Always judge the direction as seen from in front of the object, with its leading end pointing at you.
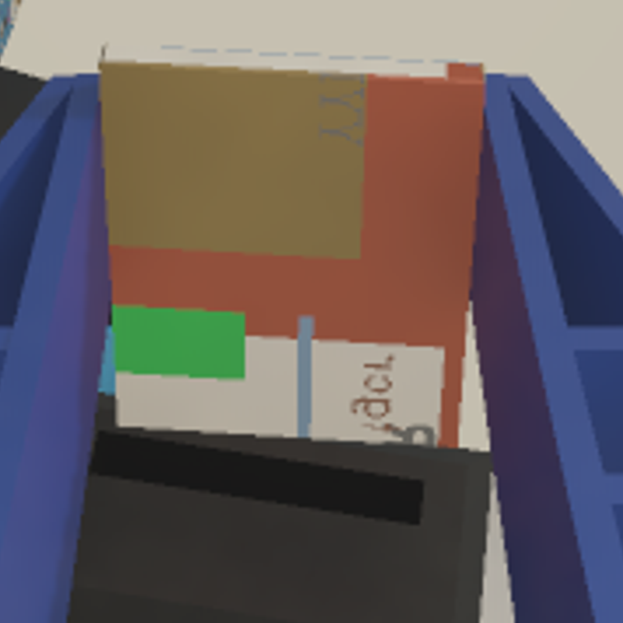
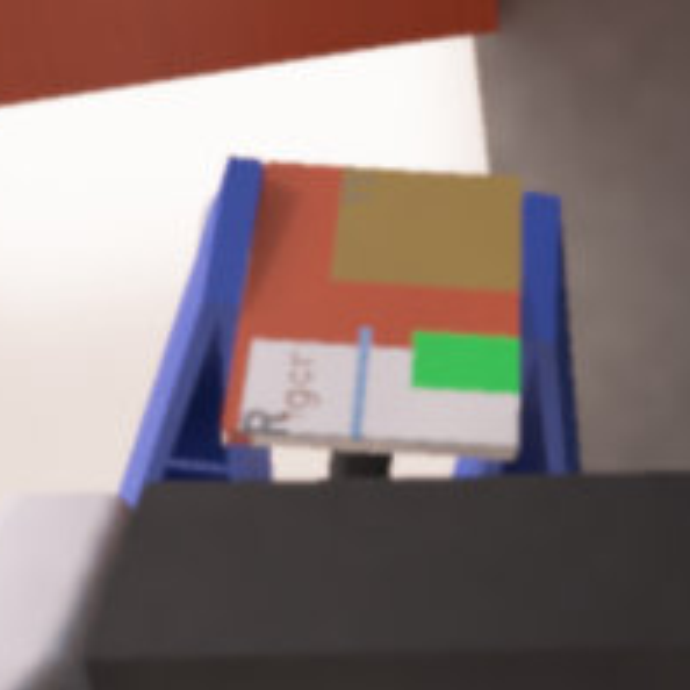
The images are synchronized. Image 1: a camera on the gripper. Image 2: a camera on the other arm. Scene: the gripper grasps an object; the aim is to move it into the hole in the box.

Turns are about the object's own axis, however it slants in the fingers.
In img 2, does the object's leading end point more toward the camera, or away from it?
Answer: toward
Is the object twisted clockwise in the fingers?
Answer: no
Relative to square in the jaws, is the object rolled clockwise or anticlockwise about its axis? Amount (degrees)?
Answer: 4 degrees anticlockwise
